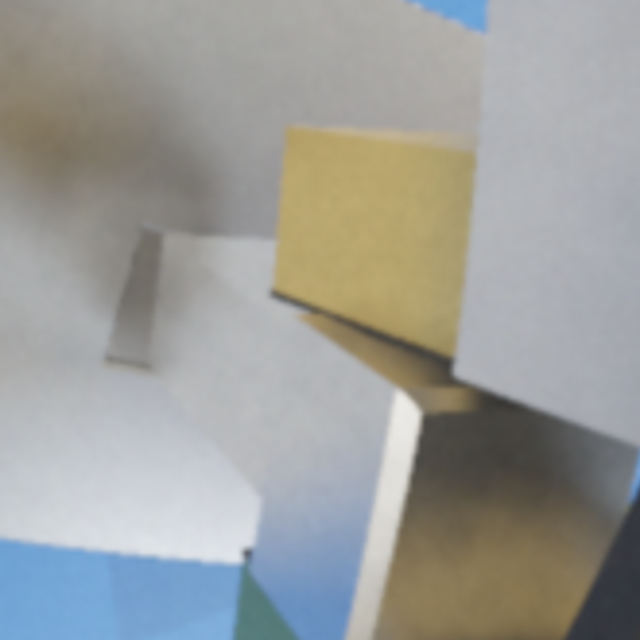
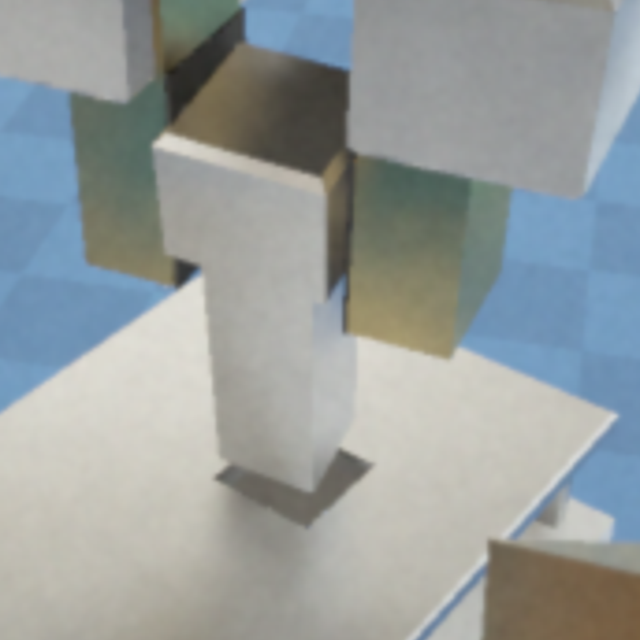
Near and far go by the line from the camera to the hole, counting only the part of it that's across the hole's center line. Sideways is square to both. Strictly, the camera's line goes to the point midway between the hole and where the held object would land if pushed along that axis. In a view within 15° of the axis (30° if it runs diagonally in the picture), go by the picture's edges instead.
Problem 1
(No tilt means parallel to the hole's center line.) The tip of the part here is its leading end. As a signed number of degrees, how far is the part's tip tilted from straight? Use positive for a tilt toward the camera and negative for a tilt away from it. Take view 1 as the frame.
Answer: -9°
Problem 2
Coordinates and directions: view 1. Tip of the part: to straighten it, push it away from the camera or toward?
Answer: Toward
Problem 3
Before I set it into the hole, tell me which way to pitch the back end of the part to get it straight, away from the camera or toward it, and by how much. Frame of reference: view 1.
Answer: Away from the camera by 9°
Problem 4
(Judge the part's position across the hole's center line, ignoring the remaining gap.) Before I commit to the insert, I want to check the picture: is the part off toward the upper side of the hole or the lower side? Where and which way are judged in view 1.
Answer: It's off toward the upper side in the picture.
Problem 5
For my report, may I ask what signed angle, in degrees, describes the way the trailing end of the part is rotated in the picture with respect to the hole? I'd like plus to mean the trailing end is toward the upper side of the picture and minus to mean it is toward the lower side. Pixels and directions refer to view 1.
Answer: -7°
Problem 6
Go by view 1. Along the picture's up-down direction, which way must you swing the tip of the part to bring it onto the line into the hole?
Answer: Downward
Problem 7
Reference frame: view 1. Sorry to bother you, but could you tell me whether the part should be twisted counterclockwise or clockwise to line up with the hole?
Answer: Clockwise
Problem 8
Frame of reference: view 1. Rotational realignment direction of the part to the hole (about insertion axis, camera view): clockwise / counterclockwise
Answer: clockwise
